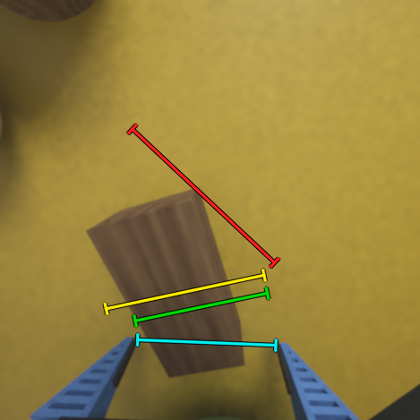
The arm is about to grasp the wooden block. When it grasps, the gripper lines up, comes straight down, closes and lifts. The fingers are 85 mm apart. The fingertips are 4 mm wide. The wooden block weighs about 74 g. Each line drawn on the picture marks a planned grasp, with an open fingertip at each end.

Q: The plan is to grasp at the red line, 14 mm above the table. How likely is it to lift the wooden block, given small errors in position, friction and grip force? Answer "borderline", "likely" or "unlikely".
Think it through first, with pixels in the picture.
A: Open fingertips: (132, 129) and (274, 262)
Way in: clear.
The fingers overlap it by 18 mm from their tips.
They meet a corner or a slope.
That's too steep for friction to hold.
Answer: unlikely
